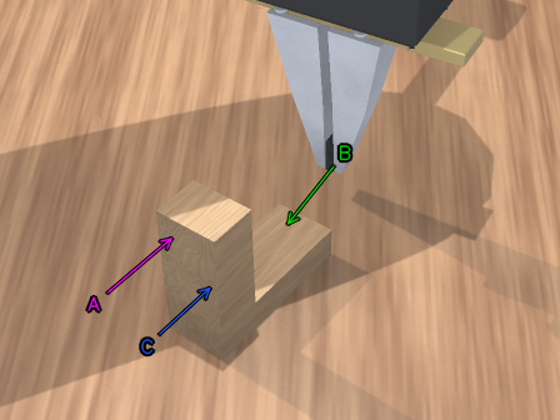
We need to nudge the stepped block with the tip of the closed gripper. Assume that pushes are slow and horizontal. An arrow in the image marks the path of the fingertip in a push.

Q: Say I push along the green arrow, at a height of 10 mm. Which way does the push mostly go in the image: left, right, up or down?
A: down

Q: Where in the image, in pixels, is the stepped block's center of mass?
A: [230, 268]

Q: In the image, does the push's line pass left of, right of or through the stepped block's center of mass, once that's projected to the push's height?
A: Through it

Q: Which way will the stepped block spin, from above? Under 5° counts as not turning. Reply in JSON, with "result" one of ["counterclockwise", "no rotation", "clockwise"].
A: {"result": "no rotation"}
